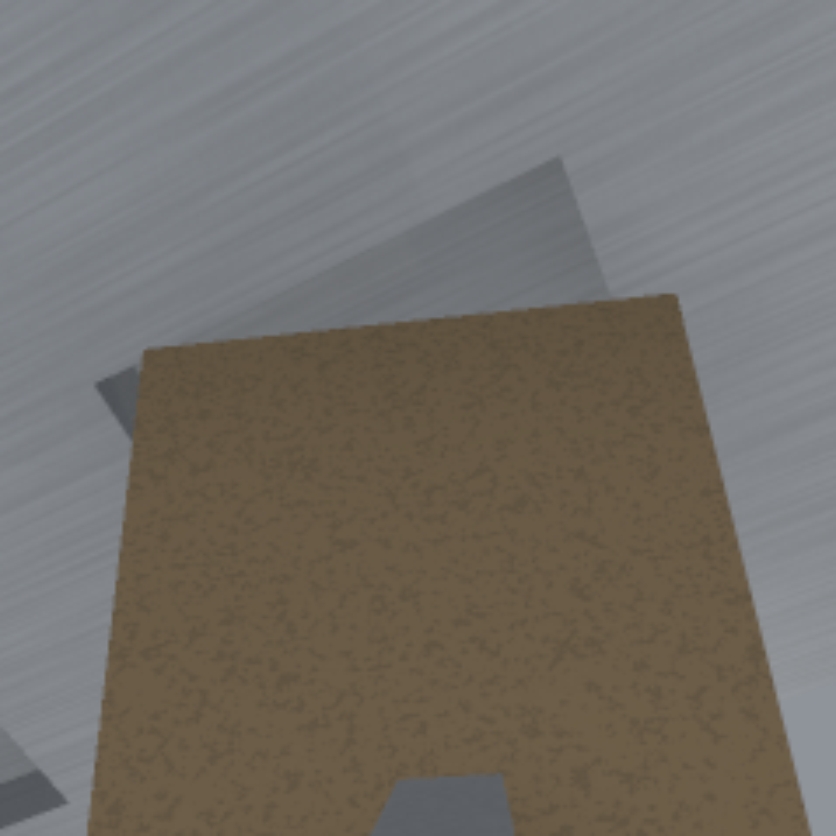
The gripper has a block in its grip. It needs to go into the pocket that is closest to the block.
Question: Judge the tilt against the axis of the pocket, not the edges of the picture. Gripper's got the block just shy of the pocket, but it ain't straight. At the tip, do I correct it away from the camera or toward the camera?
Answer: Away
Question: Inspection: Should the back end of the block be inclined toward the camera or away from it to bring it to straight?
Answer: The back end should be inclined 9° toward the camera.
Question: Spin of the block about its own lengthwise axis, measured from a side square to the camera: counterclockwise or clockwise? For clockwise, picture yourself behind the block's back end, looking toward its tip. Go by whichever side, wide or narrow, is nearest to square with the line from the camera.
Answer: Counterclockwise
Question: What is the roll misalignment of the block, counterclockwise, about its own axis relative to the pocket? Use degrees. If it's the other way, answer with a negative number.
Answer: -20
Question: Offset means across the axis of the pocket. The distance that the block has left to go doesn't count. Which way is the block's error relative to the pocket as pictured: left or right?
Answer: Right
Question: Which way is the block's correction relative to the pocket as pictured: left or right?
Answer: Left
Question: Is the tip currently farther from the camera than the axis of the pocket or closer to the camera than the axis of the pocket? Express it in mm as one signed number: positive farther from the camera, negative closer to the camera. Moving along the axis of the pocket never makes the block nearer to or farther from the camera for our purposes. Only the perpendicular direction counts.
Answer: -2.2
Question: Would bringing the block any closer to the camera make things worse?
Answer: Yes
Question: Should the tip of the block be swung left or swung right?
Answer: It should be swung right.
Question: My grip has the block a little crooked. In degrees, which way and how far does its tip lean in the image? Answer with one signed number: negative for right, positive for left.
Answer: 6°
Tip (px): (429, 489)
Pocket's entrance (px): (405, 459)
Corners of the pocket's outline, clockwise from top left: (93, 384), (559, 154), (694, 528), (291, 682)
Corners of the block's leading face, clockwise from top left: (143, 347), (675, 291), (657, 602), (235, 644)
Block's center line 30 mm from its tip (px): (444, 705)
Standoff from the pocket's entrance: 9.8 mm
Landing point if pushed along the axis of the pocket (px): (433, 443)
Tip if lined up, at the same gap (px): (399, 504)
